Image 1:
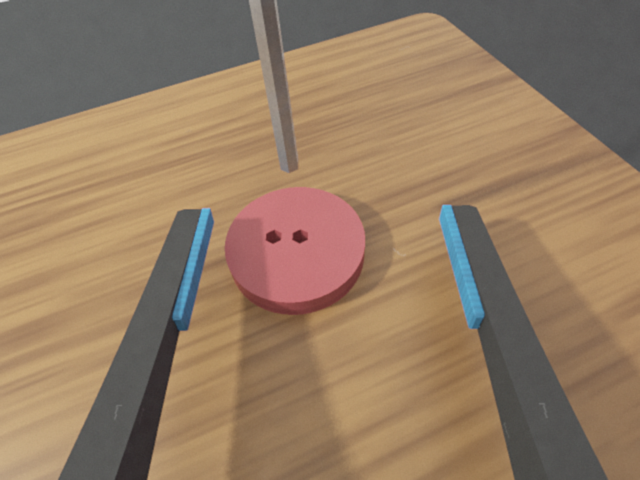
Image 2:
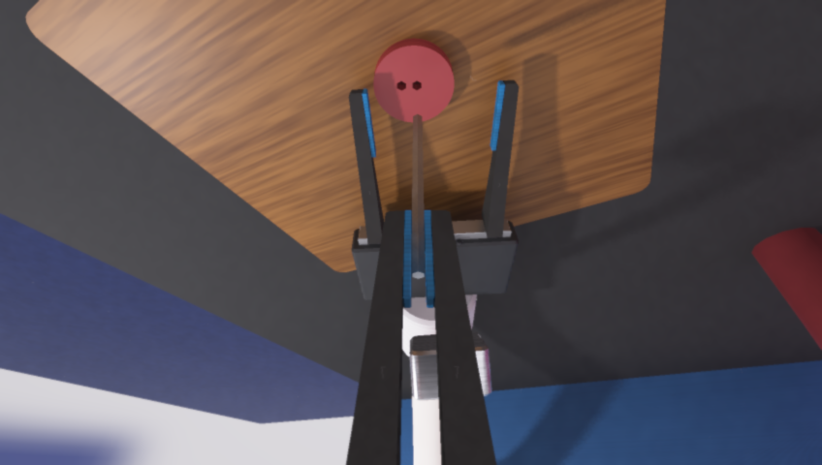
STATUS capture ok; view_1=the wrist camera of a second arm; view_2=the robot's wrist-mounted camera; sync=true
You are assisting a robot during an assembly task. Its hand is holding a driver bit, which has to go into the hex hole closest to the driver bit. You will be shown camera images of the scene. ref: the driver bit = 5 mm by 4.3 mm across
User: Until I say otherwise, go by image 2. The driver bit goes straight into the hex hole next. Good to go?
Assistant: Yes. It's lined up and straight, so slide it straight in.
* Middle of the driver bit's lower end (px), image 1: (289, 166)
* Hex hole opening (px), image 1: (300, 236)
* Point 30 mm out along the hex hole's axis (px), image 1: (289, 164)
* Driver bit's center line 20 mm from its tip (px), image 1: (278, 98)
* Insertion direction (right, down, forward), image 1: [0.06, 0.59, 0.81]
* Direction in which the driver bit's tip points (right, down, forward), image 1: [0.07, 0.59, 0.80]
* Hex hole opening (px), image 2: (416, 85)
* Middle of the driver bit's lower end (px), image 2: (417, 118)
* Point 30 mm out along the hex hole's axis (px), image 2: (417, 119)
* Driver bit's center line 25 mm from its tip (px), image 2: (417, 152)
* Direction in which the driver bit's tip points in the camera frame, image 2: [0.01, -0.79, 0.61]
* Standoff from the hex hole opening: 29.1 mm
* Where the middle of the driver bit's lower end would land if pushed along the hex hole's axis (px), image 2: (417, 85)
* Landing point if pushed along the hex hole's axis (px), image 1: (300, 236)
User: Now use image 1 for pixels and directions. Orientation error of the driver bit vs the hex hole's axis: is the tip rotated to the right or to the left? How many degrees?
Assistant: 0°
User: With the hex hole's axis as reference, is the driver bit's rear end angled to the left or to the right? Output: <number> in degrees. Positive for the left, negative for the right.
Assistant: 0
